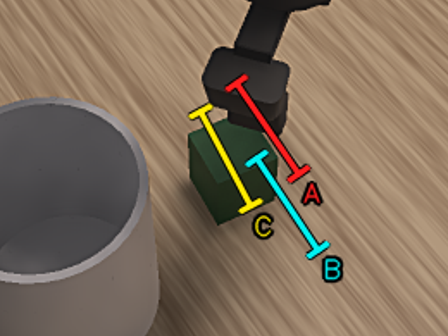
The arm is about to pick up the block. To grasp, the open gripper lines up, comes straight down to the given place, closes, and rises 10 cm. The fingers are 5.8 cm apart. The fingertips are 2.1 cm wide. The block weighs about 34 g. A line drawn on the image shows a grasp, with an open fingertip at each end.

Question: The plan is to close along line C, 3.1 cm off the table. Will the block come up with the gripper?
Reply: Yes.
